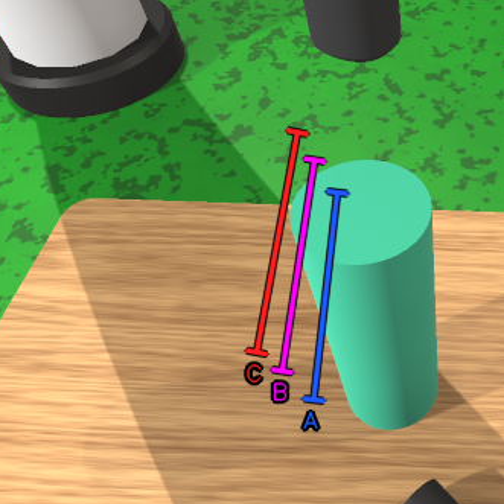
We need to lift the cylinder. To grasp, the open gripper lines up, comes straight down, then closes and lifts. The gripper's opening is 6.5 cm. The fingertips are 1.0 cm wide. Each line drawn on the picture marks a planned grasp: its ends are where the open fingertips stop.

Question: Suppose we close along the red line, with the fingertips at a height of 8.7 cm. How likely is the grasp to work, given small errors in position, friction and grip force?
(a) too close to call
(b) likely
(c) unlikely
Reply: c
